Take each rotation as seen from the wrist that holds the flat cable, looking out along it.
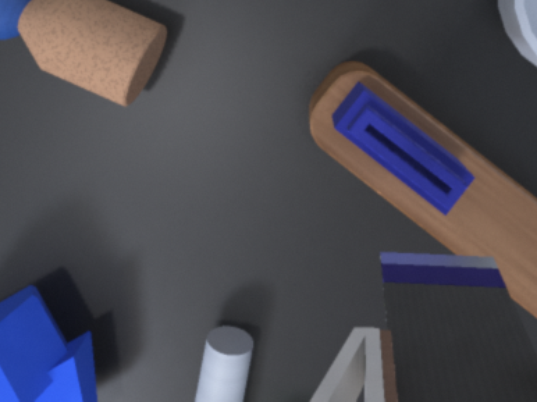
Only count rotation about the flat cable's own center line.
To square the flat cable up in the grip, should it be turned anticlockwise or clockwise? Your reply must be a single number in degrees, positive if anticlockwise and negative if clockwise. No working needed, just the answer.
0
